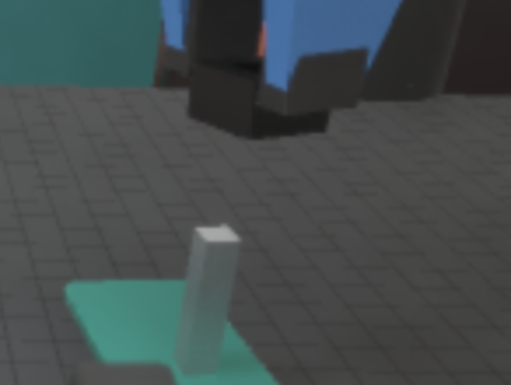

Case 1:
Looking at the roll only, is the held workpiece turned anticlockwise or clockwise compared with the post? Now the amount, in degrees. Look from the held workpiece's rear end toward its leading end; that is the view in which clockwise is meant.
17 deg anticlockwise

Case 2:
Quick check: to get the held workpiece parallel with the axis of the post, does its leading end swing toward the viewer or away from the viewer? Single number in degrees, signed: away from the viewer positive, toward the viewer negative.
3

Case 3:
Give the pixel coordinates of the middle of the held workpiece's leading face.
[255, 124]

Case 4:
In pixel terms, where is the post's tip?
[217, 233]

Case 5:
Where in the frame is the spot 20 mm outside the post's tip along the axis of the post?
[233, 142]

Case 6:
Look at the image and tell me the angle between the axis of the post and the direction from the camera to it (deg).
68

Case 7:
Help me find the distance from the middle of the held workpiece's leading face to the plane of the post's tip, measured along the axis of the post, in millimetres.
24.3

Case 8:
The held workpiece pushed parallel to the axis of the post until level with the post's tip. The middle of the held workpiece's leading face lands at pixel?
[234, 236]

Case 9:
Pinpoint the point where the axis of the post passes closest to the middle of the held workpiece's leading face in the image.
[237, 121]
